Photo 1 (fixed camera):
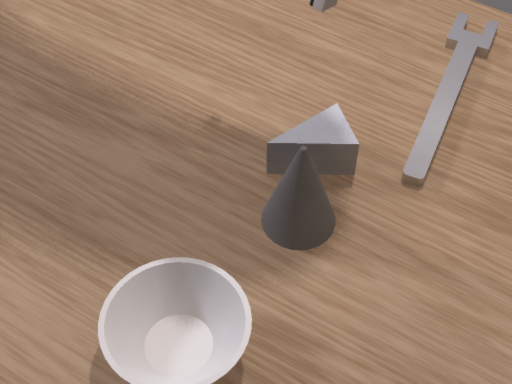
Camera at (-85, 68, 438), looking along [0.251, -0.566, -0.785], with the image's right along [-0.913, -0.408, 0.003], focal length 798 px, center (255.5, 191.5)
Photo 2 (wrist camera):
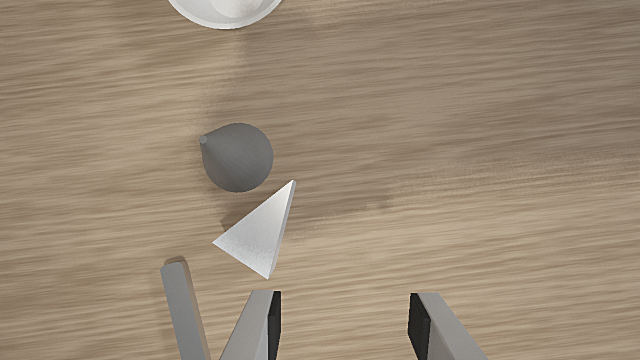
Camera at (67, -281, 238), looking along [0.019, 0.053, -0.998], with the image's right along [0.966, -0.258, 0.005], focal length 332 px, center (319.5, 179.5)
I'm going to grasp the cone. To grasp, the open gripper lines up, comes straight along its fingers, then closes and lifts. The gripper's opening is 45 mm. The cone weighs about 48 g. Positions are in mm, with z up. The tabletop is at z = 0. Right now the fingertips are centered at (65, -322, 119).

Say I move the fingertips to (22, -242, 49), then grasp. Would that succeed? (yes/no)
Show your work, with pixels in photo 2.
Open fingertips: (186, 152) and (264, 154)
Their height above the table: 49 mm
Way in: clear.
The fingers overlap it by 23 mm from their tips.
Width at the pads: 18 mm
Once gripped, the pads press on it about 20° from head-on.
Weight: about 48 g
Center of mass: (231, 153)
The pads can hold that.
Answer: yes

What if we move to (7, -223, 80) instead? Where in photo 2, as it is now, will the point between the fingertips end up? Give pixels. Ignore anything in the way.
(167, 115)

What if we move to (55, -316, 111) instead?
(312, 296)
